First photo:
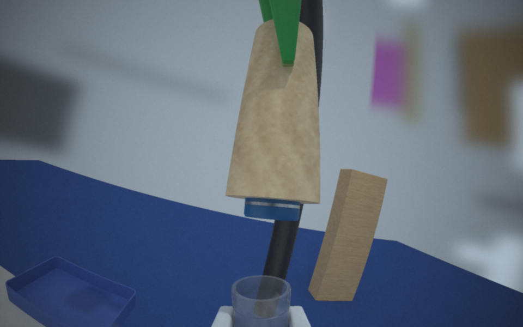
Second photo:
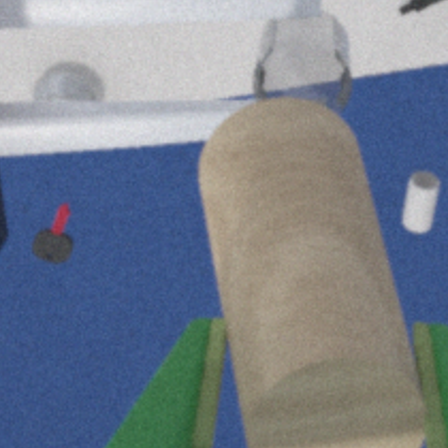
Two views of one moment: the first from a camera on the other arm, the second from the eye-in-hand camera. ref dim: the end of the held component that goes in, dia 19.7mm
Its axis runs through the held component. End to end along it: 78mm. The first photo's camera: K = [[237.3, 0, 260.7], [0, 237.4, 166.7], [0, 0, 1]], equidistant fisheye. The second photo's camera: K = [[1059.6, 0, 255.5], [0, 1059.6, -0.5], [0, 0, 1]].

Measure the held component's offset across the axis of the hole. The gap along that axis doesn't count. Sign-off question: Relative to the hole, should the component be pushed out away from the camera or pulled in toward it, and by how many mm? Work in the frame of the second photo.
In toward the camera, 4.1 mm

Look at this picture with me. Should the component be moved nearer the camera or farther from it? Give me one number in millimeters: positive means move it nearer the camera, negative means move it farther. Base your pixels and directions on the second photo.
+4.1 mm

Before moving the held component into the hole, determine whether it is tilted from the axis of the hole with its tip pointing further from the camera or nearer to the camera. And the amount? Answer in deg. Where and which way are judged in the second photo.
Nearer, 4°

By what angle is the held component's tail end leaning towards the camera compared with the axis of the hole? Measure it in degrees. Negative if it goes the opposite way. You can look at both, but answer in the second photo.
-4

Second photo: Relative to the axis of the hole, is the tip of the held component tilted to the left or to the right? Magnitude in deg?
Left, 9°
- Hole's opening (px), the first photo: (261, 287)
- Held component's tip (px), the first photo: (271, 218)
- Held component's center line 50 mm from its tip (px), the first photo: (280, 90)
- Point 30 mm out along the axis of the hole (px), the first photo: (261, 215)
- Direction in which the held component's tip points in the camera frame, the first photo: [-0.09, 0.98, -0.18]
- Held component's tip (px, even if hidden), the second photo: (276, 153)
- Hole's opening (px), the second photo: (302, 83)
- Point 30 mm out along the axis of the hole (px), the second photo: (299, 138)
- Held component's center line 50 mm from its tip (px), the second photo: (310, 304)
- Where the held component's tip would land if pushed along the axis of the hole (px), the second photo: (281, 97)
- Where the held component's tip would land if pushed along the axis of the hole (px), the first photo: (270, 292)

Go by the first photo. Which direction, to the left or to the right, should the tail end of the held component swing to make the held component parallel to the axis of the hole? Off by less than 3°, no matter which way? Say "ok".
Left

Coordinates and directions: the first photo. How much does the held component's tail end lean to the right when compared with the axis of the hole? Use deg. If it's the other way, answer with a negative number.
5
